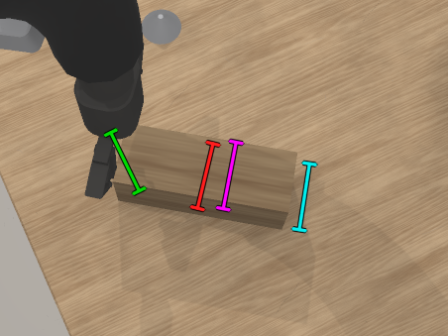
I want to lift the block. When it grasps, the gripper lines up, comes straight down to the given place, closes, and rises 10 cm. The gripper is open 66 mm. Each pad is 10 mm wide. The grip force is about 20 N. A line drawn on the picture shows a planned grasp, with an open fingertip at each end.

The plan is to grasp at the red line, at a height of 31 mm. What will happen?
It's held firmly, and lifts cleanly.
